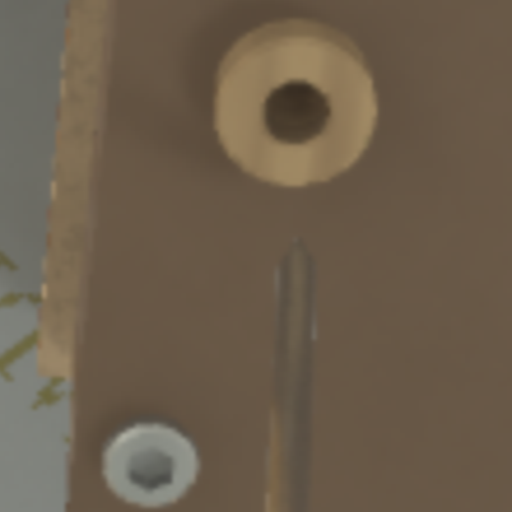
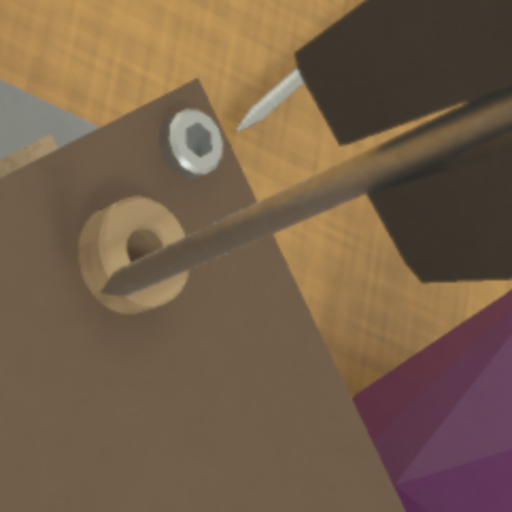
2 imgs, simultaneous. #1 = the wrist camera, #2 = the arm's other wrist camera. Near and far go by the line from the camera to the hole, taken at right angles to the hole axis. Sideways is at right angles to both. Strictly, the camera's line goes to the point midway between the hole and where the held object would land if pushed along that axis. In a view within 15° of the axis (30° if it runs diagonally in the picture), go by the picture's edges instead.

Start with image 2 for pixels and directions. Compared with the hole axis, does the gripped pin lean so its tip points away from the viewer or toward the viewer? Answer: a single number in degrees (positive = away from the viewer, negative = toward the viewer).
9

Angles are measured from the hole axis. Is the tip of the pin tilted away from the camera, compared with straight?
Yes

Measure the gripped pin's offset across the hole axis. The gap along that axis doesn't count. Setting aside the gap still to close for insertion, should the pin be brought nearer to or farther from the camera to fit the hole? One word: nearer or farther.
farther
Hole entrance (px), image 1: (296, 114)
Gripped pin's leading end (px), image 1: (298, 238)
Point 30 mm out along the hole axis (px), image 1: (321, 317)
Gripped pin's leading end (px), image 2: (102, 292)
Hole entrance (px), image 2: (147, 250)
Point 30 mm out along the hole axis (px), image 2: (412, 142)
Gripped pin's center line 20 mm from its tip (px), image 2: (229, 234)
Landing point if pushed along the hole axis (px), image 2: (92, 295)
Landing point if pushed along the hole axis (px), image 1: (297, 229)

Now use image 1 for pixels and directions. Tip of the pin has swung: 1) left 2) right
2

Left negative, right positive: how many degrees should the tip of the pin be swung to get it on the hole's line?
-5°
